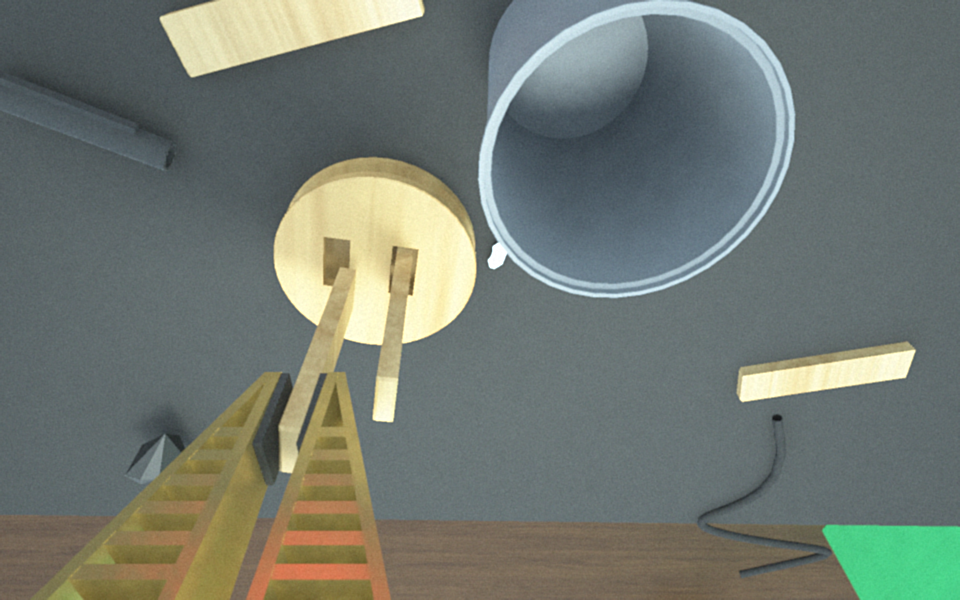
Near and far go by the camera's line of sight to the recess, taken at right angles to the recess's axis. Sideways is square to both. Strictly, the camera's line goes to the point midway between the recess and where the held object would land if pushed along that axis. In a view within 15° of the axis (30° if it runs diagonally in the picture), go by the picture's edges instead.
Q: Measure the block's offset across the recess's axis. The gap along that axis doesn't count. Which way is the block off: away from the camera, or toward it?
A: away
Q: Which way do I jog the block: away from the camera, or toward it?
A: toward
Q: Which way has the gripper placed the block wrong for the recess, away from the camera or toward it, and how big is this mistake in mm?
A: Away from the camera, 6 mm.
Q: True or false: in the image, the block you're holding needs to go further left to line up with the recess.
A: True
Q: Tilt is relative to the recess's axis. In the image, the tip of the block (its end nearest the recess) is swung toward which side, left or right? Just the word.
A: right
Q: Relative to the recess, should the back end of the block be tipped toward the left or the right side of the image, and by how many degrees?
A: Toward the right side, 2 degrees
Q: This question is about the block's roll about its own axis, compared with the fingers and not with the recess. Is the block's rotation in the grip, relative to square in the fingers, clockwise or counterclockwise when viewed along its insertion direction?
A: Clockwise
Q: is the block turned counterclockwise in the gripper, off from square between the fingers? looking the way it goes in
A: no
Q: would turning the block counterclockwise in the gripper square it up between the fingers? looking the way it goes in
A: yes
